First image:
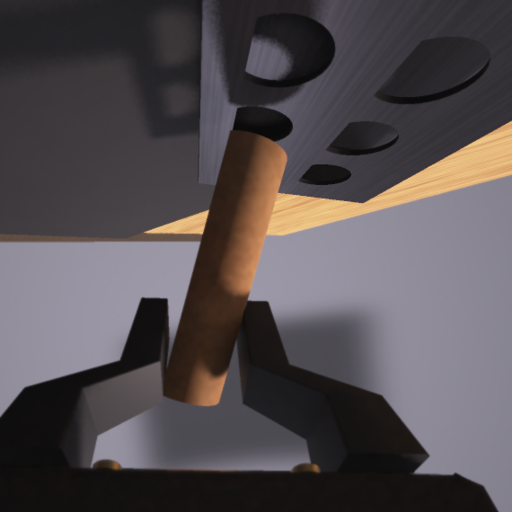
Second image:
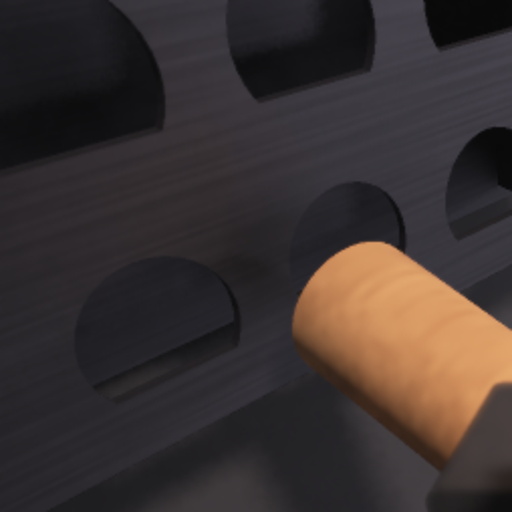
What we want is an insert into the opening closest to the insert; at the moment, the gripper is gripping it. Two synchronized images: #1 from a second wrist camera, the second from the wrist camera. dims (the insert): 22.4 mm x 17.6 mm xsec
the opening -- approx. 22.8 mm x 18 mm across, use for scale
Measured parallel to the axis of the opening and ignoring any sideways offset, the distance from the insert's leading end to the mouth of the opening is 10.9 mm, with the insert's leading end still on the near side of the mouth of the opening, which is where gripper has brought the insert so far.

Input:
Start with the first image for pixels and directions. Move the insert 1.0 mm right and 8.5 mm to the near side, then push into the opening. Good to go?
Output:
Not yet. That move goes the wrong way. Swing the insert's tail end 9° right, pivoting on its tip. Move the insert 1.0 mm right and 8.5 mm to the far side. Then slide it straight in.
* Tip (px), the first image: (248, 151)
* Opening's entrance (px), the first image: (254, 126)
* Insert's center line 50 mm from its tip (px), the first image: (202, 319)
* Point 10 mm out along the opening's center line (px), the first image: (250, 160)
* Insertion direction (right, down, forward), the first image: [0.11, -0.99, -0.09]
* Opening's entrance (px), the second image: (351, 253)
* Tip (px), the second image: (355, 309)
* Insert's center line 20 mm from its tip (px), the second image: (447, 378)
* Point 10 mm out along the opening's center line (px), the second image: (392, 275)
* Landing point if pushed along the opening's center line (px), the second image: (310, 283)
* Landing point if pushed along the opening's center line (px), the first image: (253, 111)
